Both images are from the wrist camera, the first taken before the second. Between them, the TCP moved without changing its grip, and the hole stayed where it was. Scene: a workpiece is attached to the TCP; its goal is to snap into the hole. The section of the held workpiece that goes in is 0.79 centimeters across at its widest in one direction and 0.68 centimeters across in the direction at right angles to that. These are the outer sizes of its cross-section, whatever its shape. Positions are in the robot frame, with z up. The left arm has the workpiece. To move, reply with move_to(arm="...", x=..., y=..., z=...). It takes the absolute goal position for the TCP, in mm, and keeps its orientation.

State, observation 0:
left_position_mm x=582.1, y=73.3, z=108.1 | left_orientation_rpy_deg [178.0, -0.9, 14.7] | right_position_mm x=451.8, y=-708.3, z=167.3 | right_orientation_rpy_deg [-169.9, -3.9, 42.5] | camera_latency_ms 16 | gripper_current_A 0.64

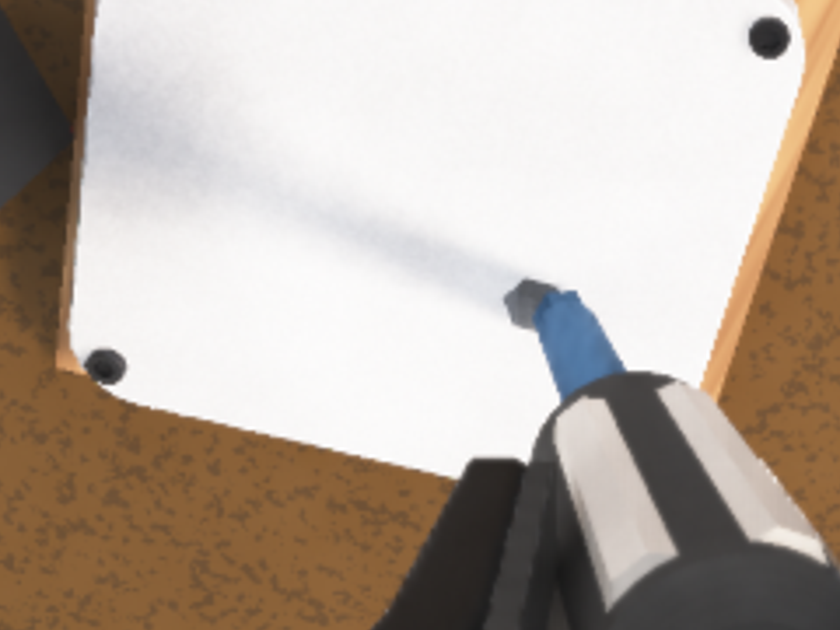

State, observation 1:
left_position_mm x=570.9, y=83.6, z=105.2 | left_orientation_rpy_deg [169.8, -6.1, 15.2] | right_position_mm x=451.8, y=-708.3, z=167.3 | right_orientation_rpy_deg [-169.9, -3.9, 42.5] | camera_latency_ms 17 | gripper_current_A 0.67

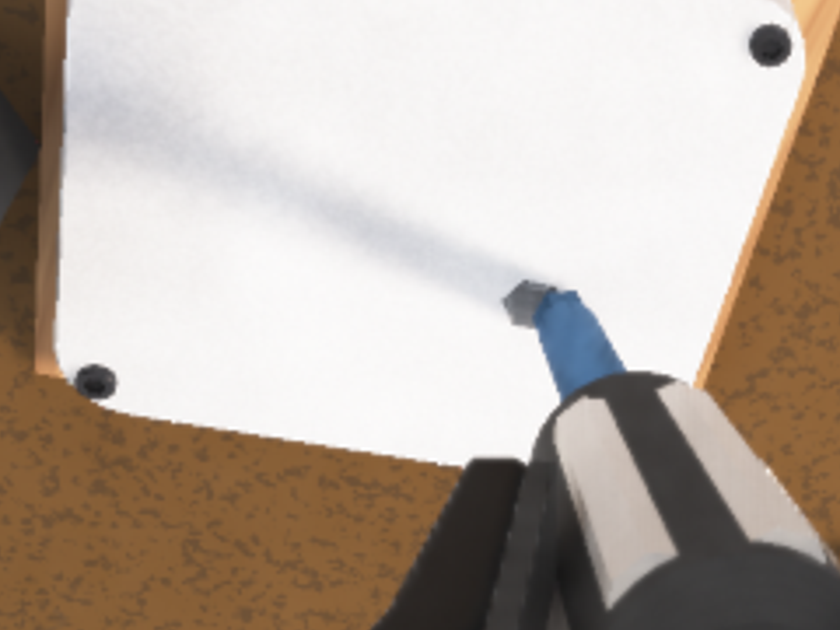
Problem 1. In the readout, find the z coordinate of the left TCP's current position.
105.2 mm
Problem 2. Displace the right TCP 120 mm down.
move_to(arm="right", x=451.8, y=-708.3, z=47.3)
